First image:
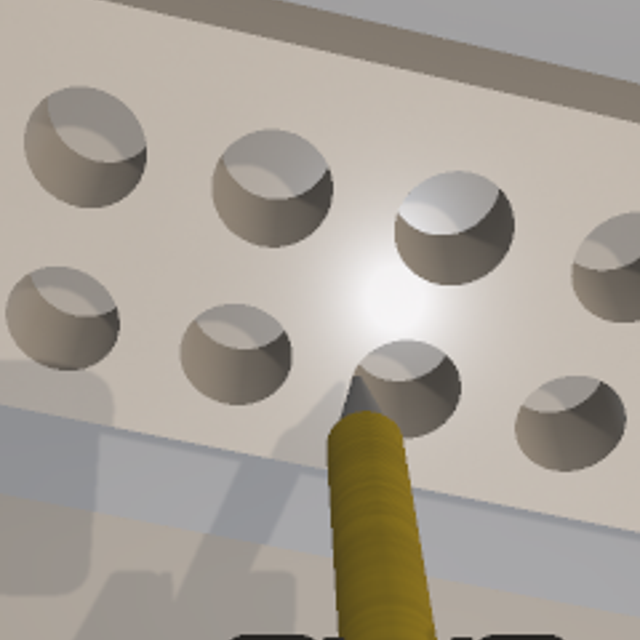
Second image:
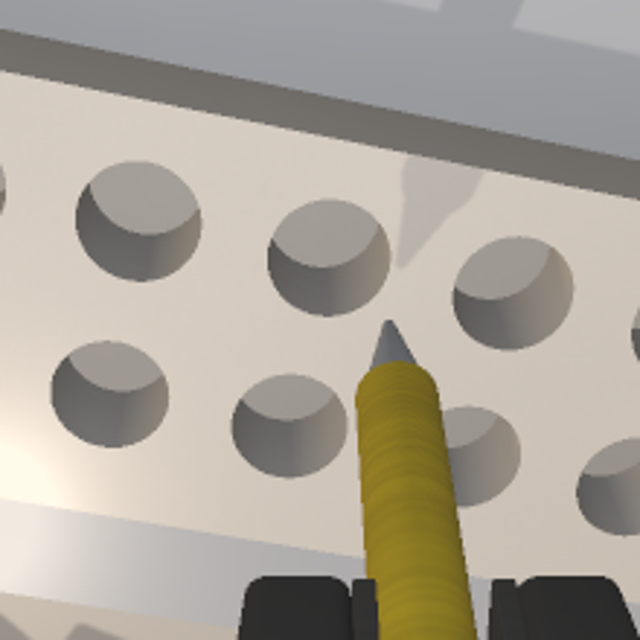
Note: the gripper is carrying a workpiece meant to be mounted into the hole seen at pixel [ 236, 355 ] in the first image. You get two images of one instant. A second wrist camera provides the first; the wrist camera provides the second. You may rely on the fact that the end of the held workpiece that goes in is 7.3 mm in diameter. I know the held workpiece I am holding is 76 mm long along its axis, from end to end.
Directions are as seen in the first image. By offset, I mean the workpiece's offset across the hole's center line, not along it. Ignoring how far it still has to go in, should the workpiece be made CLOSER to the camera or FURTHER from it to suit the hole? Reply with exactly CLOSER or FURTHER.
FURTHER

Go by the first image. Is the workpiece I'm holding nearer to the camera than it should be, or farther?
It's nearer than it should be.

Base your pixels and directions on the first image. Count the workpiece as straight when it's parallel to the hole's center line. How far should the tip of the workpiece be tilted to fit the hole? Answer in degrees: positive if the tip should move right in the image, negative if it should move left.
+2°

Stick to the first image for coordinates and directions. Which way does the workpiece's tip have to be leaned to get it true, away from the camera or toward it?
Toward

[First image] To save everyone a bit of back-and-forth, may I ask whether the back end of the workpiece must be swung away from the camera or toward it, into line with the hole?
Away

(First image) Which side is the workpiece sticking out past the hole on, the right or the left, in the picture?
right
